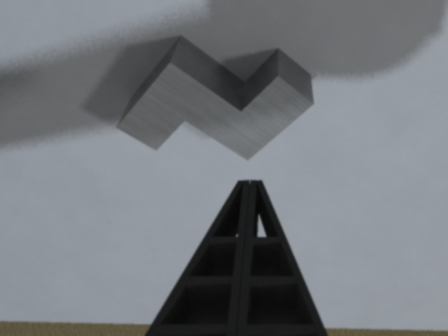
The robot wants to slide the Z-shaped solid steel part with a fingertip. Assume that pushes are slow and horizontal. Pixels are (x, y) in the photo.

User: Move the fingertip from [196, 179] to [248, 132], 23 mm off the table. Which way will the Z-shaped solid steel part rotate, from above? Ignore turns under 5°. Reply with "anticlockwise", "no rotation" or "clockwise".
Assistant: anticlockwise
